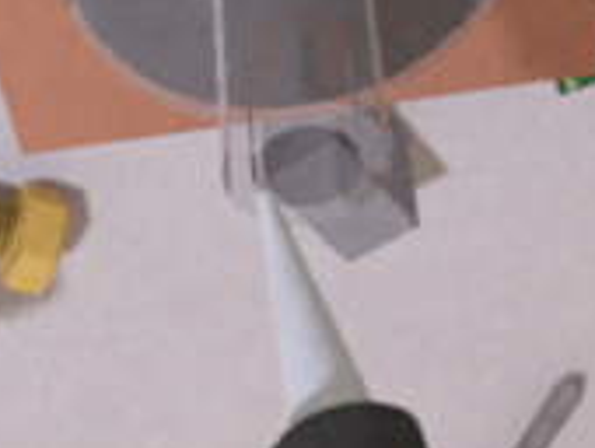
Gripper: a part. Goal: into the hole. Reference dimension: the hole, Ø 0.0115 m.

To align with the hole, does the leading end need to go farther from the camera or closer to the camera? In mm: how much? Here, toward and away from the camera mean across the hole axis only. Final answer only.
4.4 mm farther
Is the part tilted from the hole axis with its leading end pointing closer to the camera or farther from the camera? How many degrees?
2.7° closer
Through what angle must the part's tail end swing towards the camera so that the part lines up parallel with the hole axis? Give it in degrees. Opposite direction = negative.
2.7
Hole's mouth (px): (306, 168)
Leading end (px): (265, 197)
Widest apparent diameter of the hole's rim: 112 px
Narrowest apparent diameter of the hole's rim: 80 px
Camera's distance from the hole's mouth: 15.1 cm
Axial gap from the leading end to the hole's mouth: 7.5 mm
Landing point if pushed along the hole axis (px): (261, 141)
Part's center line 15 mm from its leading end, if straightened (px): (273, 317)
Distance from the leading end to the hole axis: 6.2 mm
